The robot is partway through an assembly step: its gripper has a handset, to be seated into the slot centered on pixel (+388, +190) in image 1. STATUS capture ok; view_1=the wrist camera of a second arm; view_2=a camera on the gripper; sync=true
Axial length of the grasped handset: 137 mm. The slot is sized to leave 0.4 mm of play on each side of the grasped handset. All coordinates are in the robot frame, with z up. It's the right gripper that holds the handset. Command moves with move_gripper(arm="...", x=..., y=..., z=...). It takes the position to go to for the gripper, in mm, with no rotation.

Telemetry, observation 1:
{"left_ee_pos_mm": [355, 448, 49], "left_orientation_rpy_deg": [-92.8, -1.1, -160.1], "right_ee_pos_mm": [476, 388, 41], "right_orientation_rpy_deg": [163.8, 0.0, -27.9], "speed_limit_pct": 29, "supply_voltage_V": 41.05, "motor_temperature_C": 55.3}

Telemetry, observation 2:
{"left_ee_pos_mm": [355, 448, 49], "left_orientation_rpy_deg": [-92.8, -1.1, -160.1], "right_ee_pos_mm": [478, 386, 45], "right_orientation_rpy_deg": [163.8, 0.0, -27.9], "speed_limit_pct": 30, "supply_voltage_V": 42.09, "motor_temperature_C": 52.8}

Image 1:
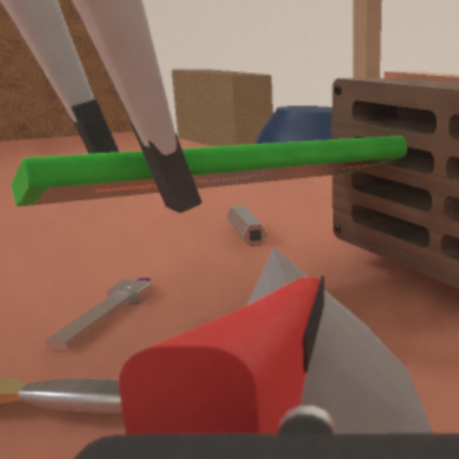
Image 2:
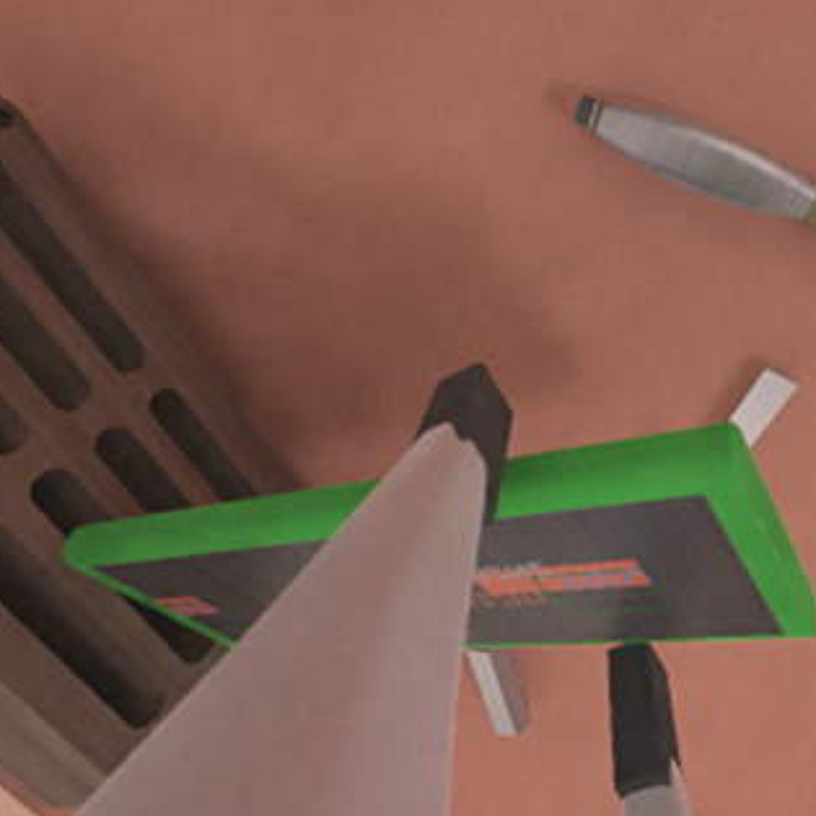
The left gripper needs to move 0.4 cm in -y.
move_gripper(arm="left", x=355, y=444, z=49)
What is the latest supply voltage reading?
42.09 V
